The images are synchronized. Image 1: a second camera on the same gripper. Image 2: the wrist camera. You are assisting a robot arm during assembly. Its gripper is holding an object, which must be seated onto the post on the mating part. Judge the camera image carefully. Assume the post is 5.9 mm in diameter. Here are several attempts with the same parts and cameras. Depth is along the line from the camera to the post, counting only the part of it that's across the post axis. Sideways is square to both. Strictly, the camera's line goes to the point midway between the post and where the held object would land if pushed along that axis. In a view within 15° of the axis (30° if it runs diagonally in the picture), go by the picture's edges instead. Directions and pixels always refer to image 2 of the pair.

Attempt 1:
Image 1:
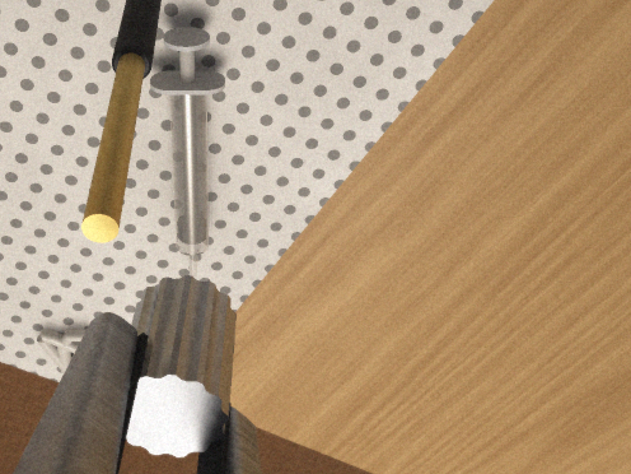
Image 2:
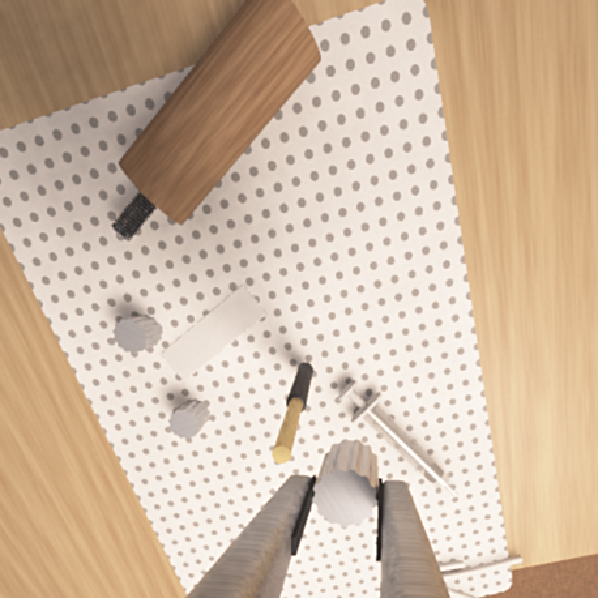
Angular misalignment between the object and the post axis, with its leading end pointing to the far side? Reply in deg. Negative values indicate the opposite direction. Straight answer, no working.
-0.8
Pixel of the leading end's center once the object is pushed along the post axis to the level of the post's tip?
(350, 461)

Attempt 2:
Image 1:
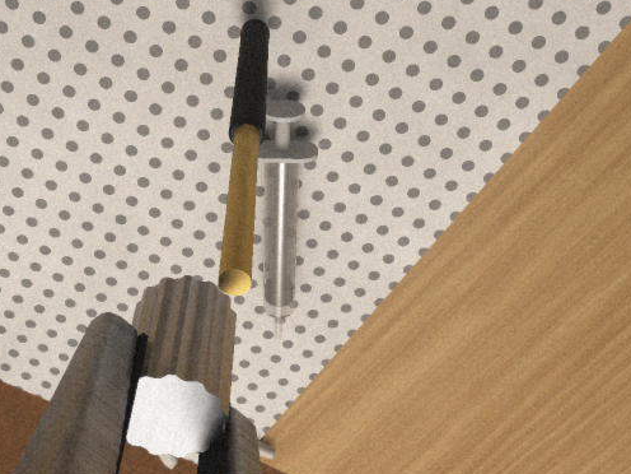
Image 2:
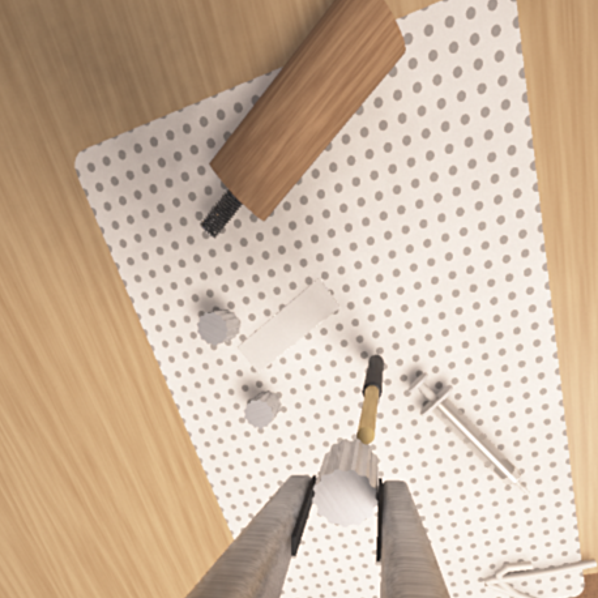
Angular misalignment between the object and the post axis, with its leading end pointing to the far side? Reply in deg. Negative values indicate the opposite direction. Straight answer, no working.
-0.5
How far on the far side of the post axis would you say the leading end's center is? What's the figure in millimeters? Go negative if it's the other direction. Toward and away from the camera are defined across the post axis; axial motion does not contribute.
7.6
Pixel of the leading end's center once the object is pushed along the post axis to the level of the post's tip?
(352, 456)

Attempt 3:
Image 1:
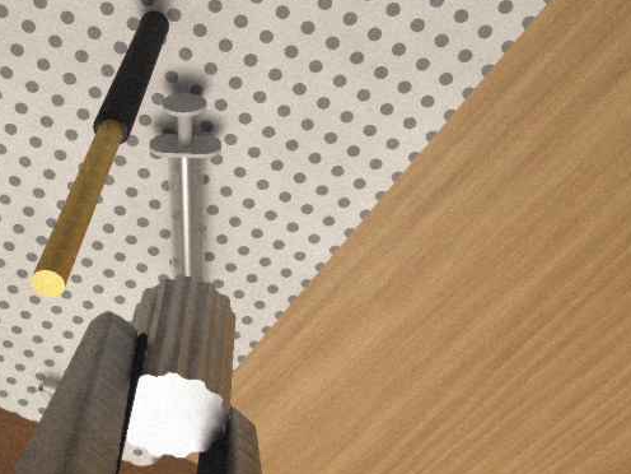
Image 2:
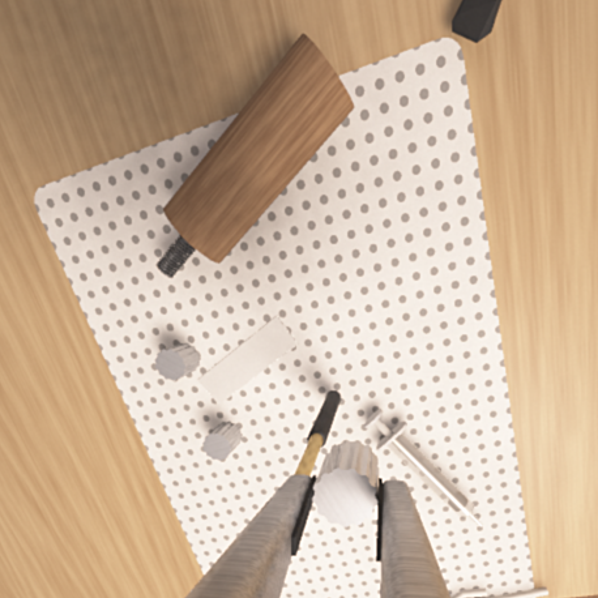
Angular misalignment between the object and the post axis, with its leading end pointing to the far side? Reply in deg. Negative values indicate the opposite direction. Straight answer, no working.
1.1
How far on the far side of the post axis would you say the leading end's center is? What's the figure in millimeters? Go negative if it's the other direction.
-19.0
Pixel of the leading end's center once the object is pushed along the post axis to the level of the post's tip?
(352, 462)

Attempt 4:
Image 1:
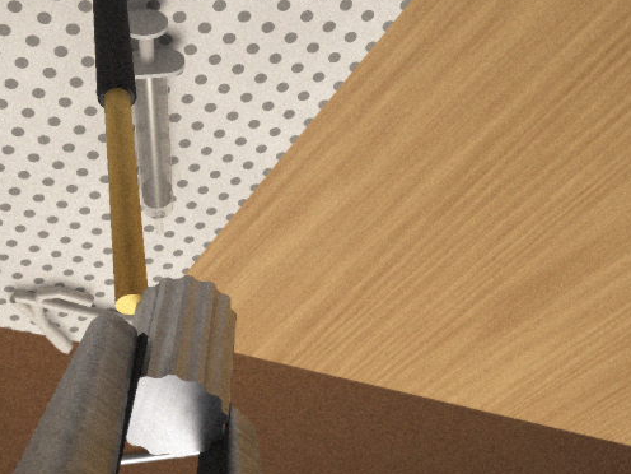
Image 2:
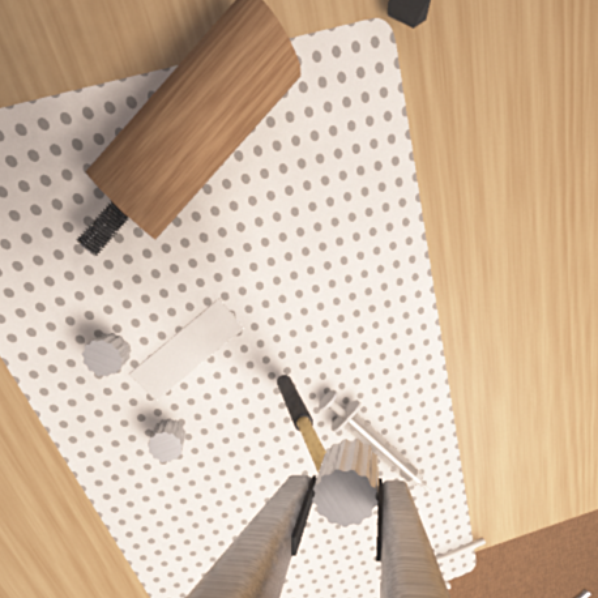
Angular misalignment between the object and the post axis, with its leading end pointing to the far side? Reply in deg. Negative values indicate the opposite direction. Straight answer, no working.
9.2
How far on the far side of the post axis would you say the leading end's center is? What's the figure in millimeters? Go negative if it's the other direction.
-4.3
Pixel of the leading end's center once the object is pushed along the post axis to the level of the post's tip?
(347, 458)

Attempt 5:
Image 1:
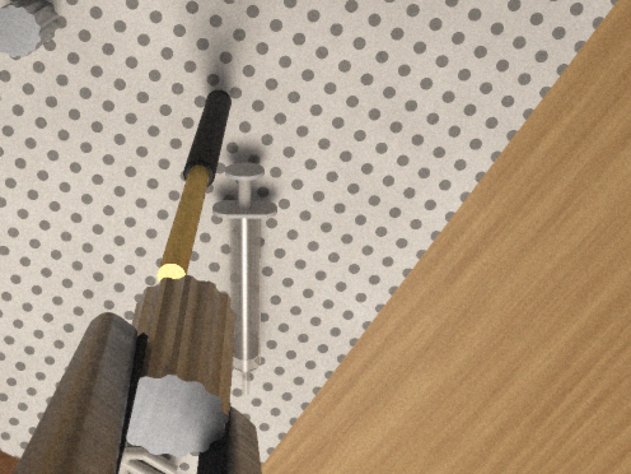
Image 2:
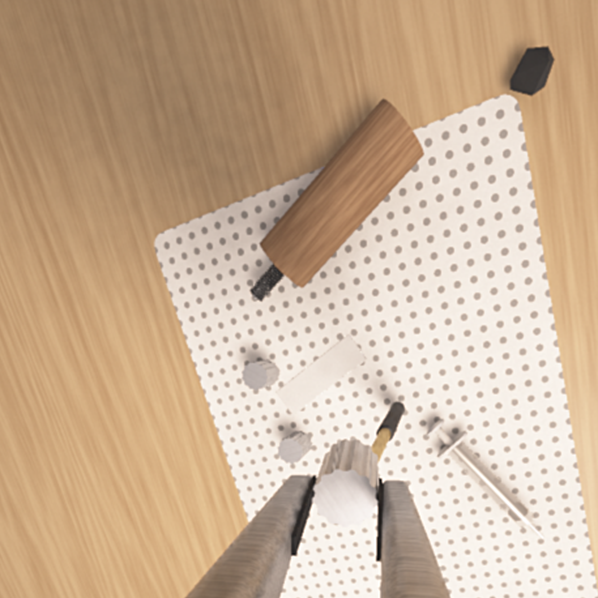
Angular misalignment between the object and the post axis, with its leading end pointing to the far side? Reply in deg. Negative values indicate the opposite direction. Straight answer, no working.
-2.6
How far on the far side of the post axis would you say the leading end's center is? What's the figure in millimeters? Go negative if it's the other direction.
-8.1
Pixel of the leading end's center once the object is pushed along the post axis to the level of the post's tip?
(364, 443)

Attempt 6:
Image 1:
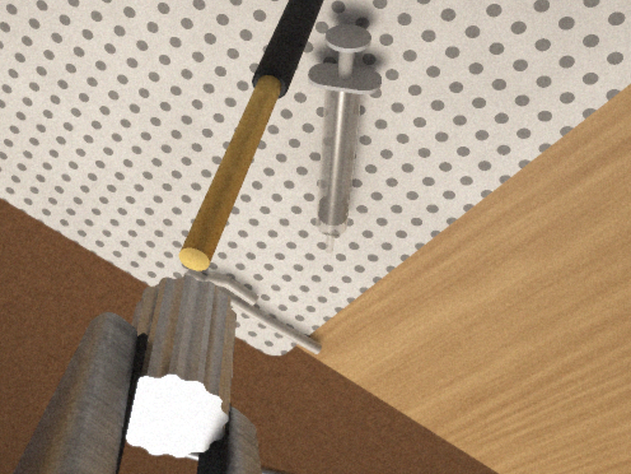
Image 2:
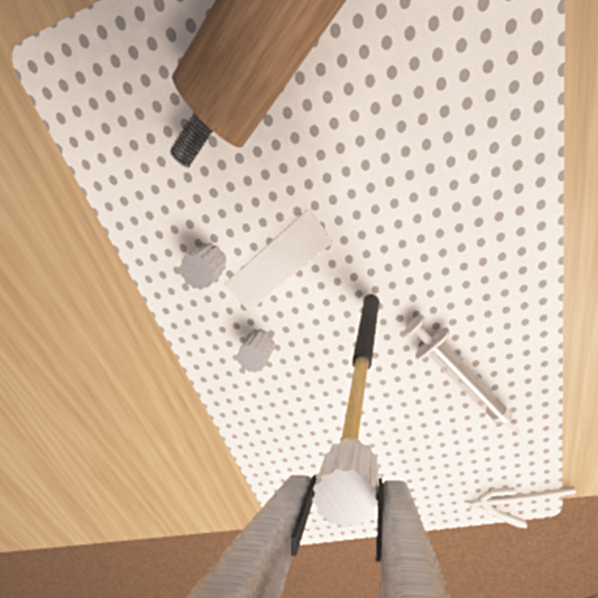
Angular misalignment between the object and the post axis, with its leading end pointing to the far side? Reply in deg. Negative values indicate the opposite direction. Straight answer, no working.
16.7
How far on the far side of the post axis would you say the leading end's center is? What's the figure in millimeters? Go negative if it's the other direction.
-2.0
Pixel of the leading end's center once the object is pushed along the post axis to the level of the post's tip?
(354, 440)
